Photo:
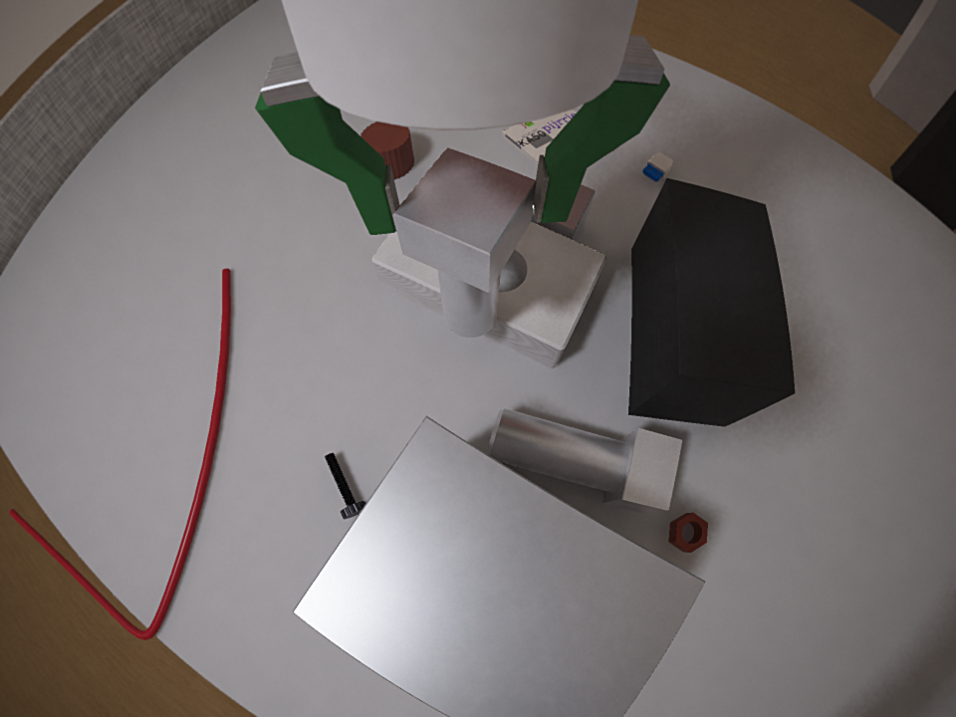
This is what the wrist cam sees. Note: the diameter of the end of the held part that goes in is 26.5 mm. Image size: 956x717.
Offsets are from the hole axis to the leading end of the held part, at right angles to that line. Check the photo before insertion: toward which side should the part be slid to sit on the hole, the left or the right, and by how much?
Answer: The right, 15 mm
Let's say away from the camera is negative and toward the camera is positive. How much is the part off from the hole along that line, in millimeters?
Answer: +31 mm
